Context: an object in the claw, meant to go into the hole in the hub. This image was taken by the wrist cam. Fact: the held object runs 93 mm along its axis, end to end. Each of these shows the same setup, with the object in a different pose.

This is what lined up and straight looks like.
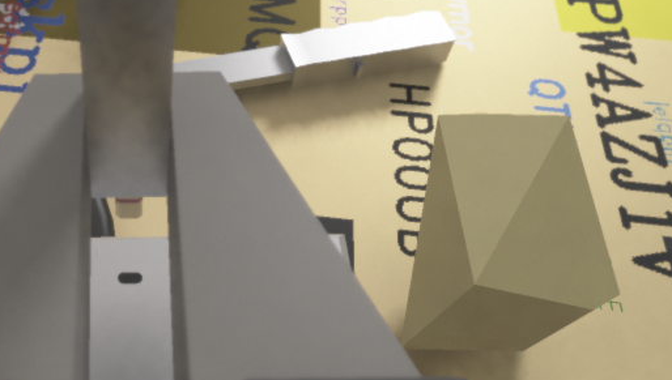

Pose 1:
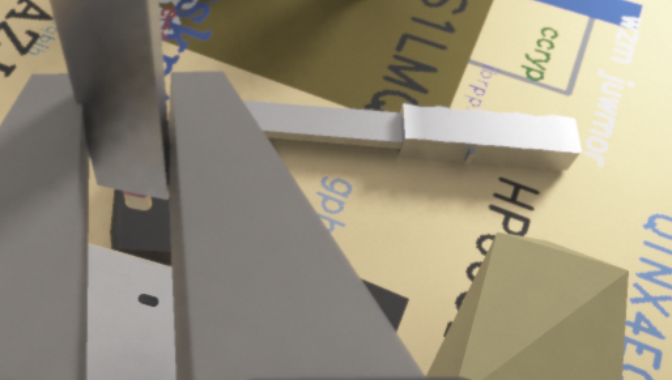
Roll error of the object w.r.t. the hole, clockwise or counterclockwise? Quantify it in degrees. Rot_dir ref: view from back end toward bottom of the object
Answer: 3 degrees counterclockwise
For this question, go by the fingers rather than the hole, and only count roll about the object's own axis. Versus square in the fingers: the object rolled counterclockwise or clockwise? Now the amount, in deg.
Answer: 16 degrees clockwise
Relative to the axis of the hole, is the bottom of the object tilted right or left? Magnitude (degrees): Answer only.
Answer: 3 degrees right
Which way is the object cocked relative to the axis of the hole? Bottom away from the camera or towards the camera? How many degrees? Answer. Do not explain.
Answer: 4 degrees away
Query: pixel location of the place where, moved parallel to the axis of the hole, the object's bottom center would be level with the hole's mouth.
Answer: [144, 315]

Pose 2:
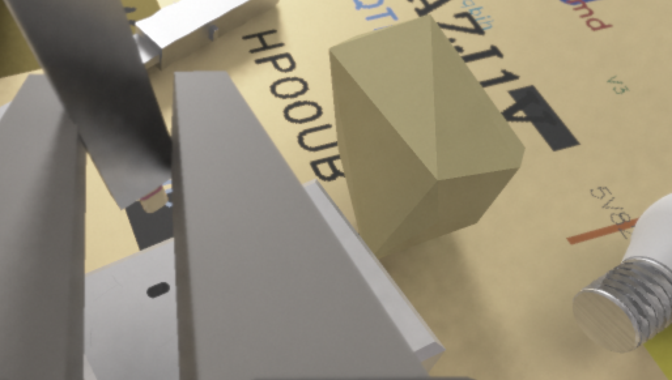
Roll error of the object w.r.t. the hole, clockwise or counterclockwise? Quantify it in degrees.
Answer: 4 degrees counterclockwise
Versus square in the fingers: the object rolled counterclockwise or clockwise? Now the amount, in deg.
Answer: 29 degrees counterclockwise
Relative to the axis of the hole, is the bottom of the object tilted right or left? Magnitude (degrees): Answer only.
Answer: 13 degrees right
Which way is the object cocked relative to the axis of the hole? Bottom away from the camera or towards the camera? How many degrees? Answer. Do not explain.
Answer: 6 degrees away
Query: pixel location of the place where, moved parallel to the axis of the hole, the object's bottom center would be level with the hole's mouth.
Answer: [153, 275]

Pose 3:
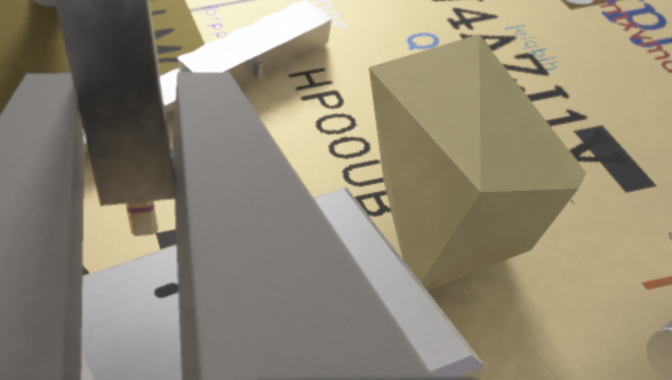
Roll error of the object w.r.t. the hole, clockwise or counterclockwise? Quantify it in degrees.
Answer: 22 degrees clockwise
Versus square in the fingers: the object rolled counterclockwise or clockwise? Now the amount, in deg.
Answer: 3 degrees clockwise
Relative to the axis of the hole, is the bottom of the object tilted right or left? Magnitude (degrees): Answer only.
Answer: 5 degrees right
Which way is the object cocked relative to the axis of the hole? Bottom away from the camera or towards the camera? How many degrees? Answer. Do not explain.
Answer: 11 degrees towards
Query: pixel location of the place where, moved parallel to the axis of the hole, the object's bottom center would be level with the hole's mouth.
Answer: [149, 298]

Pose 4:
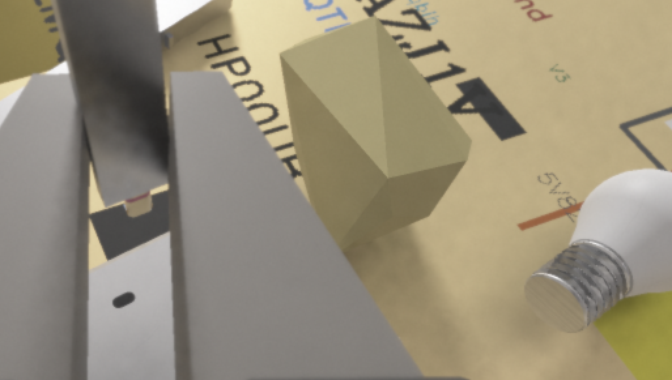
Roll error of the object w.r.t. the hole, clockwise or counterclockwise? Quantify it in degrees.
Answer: 8 degrees clockwise
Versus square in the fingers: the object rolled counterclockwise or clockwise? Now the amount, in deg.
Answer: 21 degrees counterclockwise
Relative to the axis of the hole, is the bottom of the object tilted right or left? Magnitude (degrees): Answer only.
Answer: 5 degrees right
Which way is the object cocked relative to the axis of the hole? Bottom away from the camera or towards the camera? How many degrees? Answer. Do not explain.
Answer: 3 degrees away
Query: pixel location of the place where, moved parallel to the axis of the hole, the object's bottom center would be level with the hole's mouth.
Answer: [139, 291]

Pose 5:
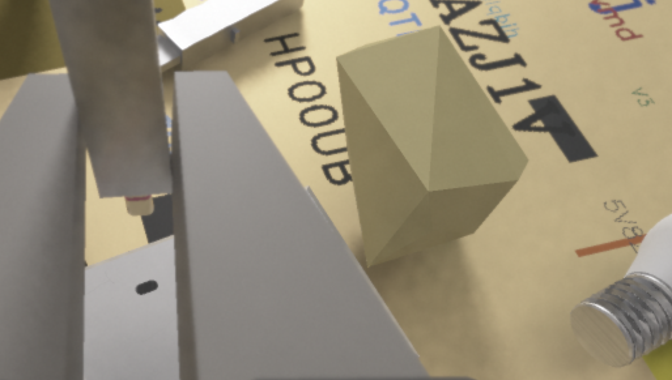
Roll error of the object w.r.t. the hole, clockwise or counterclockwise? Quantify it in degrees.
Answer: 21 degrees clockwise
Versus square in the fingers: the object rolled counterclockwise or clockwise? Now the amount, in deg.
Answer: 0 degrees
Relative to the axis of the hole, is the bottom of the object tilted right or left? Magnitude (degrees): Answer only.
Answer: 4 degrees right
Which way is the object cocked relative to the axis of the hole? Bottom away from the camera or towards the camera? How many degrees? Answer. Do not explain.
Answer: 1 degree away
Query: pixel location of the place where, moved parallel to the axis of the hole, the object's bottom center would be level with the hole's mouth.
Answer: [145, 296]
